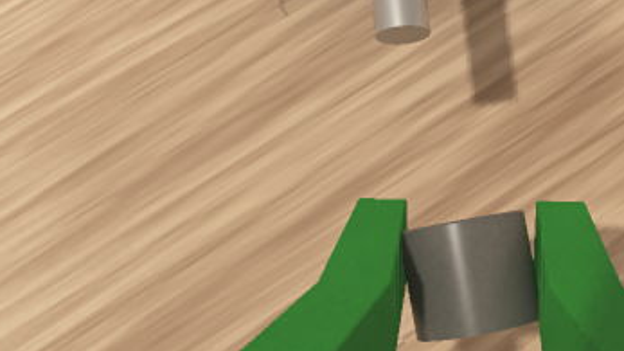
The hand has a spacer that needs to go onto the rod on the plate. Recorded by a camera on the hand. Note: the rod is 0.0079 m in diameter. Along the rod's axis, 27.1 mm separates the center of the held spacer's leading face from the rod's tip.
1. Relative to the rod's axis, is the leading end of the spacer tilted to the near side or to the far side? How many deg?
near side, 7.2°
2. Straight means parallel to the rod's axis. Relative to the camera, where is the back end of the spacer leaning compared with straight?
Away from the camera
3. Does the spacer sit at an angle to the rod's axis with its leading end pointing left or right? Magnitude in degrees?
left, 4.4°
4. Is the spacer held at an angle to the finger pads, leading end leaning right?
no
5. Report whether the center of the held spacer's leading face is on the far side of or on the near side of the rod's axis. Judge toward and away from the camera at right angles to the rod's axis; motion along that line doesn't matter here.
far side
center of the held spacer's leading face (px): [460, 220]
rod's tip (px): [402, 35]
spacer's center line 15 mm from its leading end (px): [480, 327]
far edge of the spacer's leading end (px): [459, 221]
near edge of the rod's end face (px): [401, 25]
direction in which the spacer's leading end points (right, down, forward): [-0.18, -0.98, 0.05]
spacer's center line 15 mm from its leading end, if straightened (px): [472, 329]
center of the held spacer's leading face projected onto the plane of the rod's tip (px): [441, 34]
